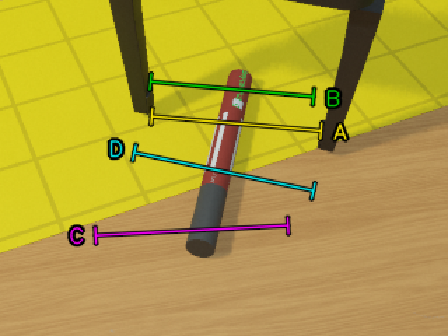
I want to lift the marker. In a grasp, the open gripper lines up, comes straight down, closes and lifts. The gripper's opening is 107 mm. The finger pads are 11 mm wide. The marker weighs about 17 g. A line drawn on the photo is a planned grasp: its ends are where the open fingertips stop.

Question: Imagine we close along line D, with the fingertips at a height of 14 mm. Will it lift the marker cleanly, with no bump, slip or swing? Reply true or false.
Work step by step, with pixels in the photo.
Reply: Open fingertips: [134, 152] and [313, 190]
Way in: clear.
The fingers overlap it by 2 mm from their tips.
They meet a corner or a slope.
That's too steep for friction to hold.
Answer: false
